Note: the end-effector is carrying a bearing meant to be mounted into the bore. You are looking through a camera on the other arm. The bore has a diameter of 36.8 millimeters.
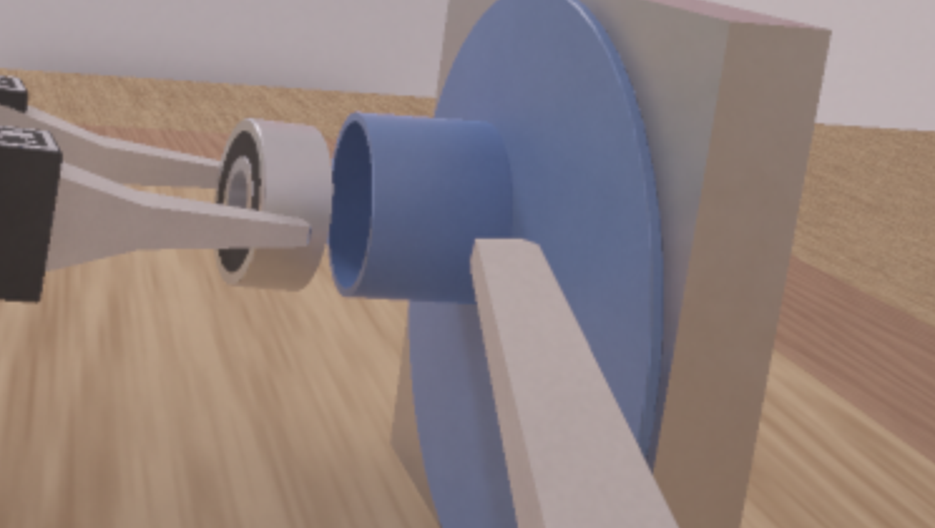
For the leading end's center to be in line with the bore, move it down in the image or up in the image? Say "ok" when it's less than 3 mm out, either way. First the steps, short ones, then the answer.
Leading end at (300, 208), bore at (349, 204)
Gap along the axis ≈ 10.4 mm
Pushed straight in, it lands at (347, 211)
Its miss has a component of 7.0 px down in the image
Scale that way ≈ 4.55 px/mm
Offset = 7.0 / 4.55 = 1.5 mm
=> ok

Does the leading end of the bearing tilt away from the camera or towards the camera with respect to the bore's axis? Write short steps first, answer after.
If it were straight, the bearing would be seen about 77° from end-on
It's seen about 70° from end-on
Its rear end leans 77 - 70 = 7° towards the camera, so its leading end points away from the camera
=> away

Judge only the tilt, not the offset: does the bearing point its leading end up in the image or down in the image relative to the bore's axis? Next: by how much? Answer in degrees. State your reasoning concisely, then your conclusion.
Leading end at (300, 208)
10 mm back along its center line: (258, 203)
If it were straight, that would be at (256, 205)
The difference has a component of 1.8 px up in the image
At about 4.59 px/mm, that's 1.8 / 4.59 = 0.4 mm
Its rear end leans asin(0.4 / 10) = 2° that way, so its leading end points down in the image
=> down, 2°

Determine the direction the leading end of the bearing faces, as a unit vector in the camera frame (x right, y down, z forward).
[0.96, 0.12, 0.25]

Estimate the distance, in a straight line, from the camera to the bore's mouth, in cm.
29.0 cm

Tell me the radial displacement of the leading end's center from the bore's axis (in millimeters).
2.2 mm
